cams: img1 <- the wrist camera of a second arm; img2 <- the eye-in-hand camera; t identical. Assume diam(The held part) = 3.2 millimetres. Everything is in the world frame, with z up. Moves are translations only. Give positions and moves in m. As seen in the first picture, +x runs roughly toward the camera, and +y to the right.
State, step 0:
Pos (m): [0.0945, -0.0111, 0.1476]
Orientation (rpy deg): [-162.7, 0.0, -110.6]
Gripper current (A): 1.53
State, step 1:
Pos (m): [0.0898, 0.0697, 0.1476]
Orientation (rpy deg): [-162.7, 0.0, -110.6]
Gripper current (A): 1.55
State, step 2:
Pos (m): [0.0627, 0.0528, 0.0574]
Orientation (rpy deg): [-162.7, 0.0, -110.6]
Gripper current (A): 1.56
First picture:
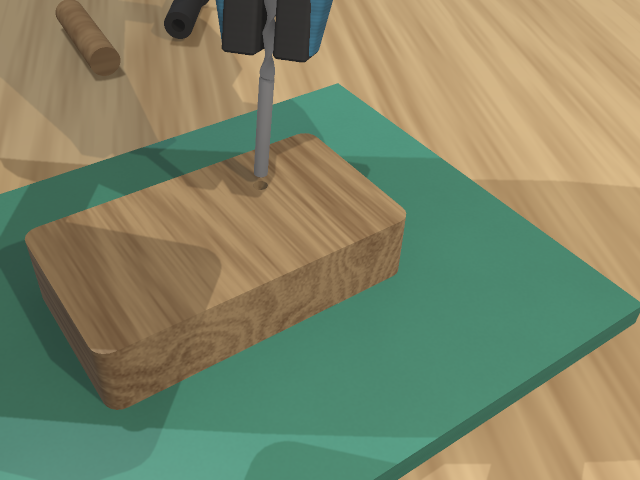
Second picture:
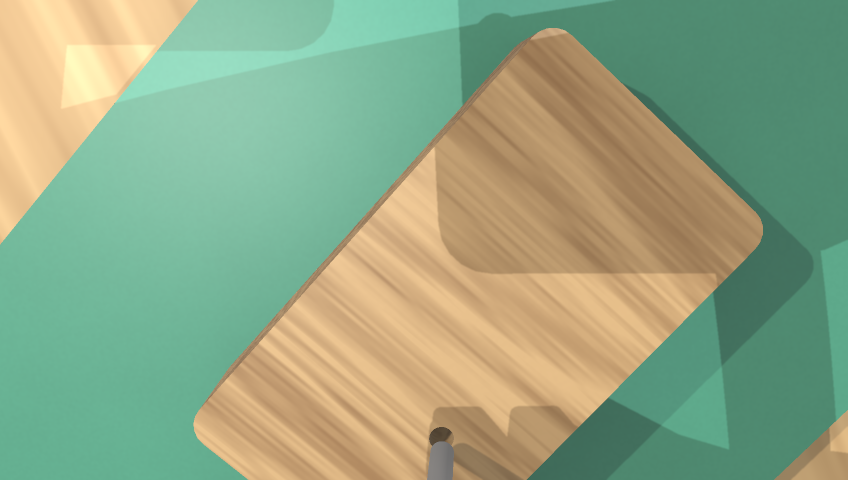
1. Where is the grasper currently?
[0.0627, 0.0528, 0.0574]

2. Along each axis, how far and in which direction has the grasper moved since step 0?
[-0.0318, 0.0639, -0.0902]
